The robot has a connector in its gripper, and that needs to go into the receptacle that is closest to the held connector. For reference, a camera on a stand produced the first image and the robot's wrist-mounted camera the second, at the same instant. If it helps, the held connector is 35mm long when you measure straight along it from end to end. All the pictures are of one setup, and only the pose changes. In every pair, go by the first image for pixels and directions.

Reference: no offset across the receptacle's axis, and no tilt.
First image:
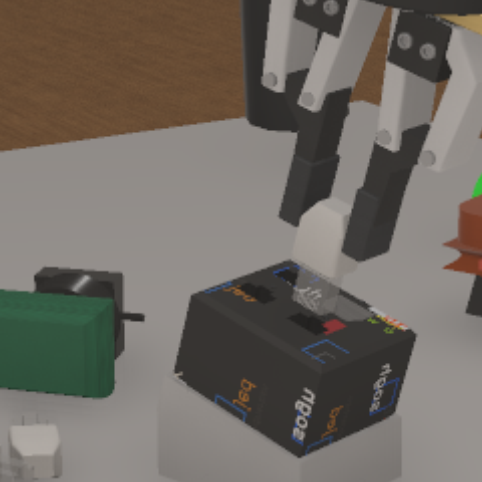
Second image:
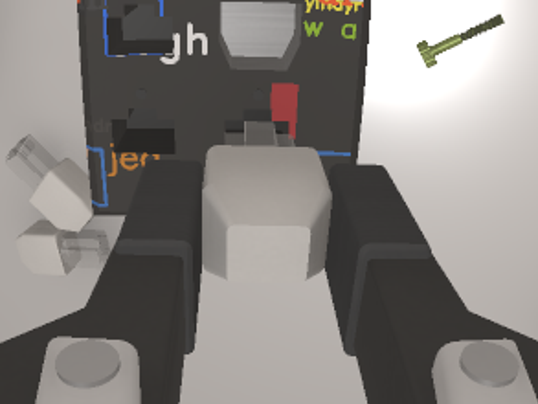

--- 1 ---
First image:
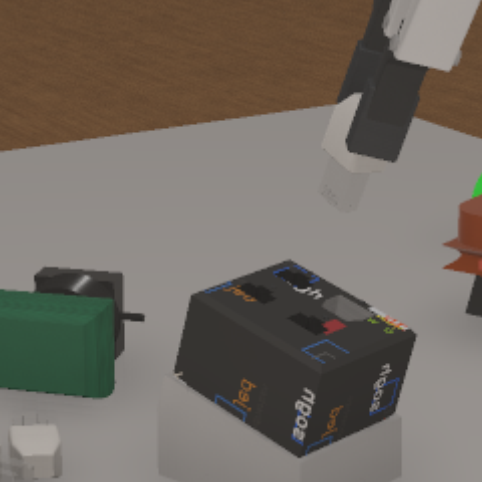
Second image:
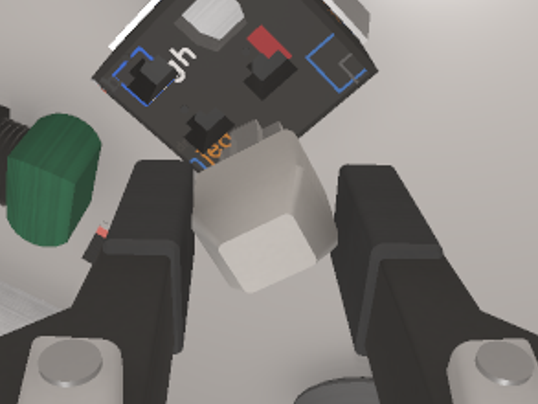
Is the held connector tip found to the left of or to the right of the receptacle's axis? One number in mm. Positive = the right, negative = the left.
-1

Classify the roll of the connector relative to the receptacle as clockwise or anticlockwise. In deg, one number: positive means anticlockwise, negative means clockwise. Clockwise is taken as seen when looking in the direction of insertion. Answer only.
-16

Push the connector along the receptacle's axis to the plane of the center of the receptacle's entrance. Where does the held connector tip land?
(306, 319)

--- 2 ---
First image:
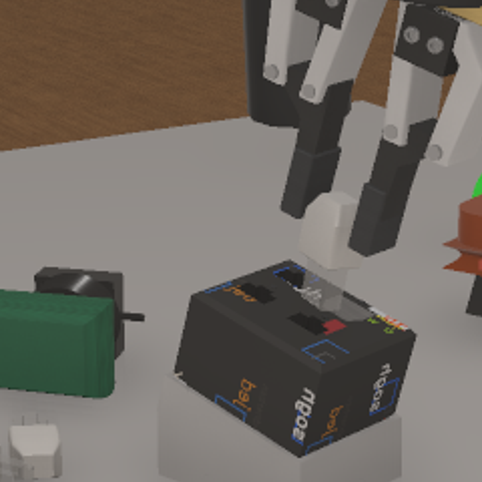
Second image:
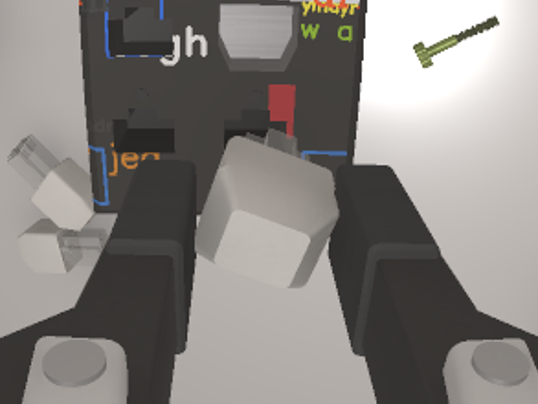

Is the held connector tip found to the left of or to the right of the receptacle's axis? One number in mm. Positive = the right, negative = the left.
2

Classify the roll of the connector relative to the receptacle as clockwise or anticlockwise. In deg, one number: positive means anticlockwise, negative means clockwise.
-18

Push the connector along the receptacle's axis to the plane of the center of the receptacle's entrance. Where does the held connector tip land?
(313, 328)
